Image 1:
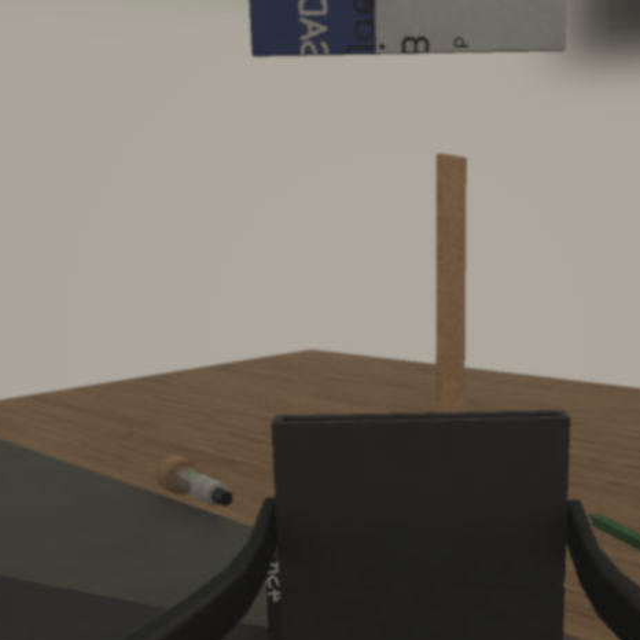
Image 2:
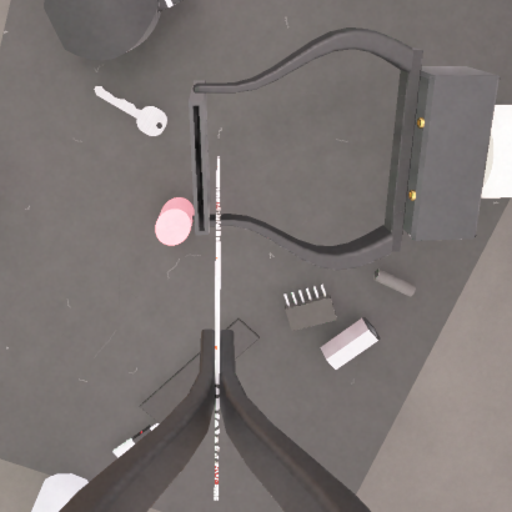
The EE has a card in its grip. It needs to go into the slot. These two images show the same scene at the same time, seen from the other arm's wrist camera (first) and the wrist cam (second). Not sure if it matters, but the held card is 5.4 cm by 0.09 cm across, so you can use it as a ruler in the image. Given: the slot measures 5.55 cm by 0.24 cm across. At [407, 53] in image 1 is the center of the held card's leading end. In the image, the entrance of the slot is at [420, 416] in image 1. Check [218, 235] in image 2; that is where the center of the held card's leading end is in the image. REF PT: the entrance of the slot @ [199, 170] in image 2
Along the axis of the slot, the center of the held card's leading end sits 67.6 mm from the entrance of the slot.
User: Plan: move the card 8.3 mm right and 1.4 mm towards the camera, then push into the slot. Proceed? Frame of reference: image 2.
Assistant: No. That move goes the wrong way. Roll the card 2° counterclockwise, as seen from its tail end. Move the card 8.3 mm left and 1.4 mm towards the camera. Then slide it straight in.
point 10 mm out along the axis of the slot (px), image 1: [420, 368]
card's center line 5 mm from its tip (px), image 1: [407, 22]
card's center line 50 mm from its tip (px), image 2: [217, 310]
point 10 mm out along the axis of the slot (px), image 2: [198, 177]
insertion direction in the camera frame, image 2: [0.02, -0.32, 0.95]
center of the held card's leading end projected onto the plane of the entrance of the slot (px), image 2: [218, 174]
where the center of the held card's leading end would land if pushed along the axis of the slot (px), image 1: [411, 429]
